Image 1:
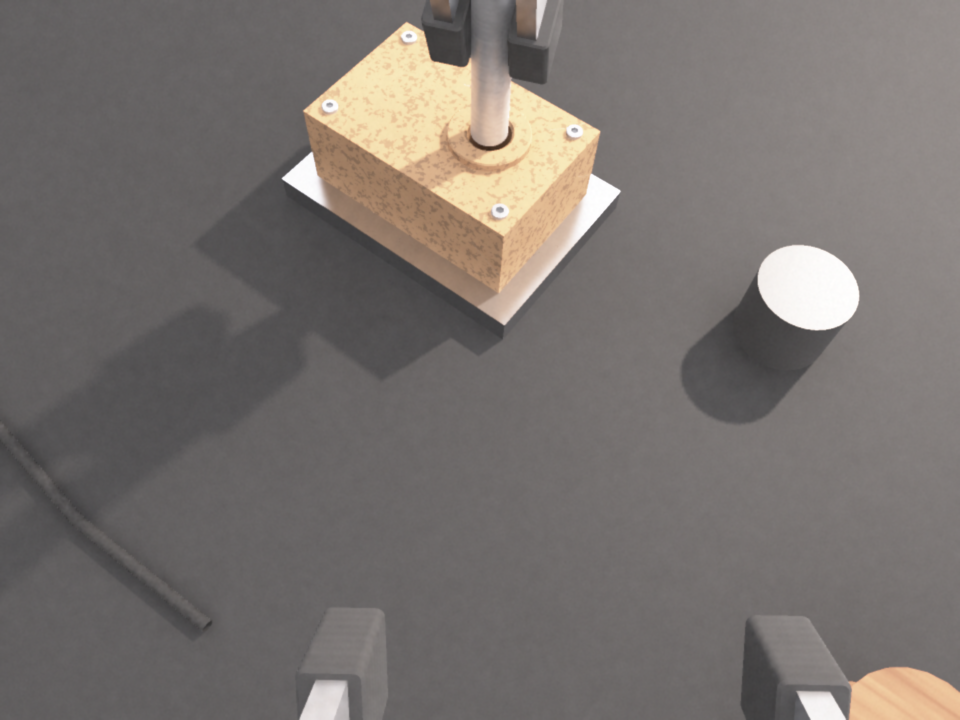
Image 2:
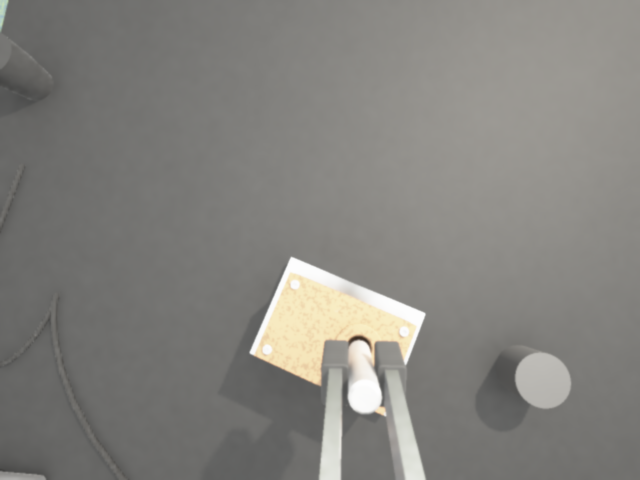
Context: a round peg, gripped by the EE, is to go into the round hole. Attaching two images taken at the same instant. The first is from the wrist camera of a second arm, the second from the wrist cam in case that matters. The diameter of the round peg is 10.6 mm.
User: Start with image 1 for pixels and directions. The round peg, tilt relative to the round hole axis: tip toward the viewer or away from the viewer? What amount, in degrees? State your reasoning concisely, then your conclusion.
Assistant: If it were straight, the round peg would be seen about 43° from end-on
It's seen about 39° from end-on
Its rear end leans 43 - 39 = 4° toward the viewer, so its tip points away from the viewer
Answer: away, 4°
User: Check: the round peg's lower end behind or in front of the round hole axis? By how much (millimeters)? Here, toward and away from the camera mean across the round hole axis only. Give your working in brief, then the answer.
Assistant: Tip at (489, 133), round hole at (489, 131)
Gap along the axis ≈ 0.4 mm
Pushed straight in, it lands at (489, 134)
Its miss has a component of 2.8 px toward the viewer
Scale that way ≈ 2.66 px/mm
Offset = 2.8 / 2.66 = 1.1 mm
Answer: in front, 1.1 mm
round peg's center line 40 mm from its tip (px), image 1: (492, 25)
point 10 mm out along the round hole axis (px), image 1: (490, 106)
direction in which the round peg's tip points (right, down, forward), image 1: [-0.01, 0.41, 0.91]
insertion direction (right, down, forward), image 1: [-0.02, 0.47, 0.88]
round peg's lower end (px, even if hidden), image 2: (358, 350)
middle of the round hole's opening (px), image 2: (358, 348)
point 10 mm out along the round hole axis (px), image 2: (359, 352)
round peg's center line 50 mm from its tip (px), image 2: (363, 384)
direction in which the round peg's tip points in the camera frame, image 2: [0.06, 0.08, 0.99]
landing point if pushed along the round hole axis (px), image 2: (358, 350)
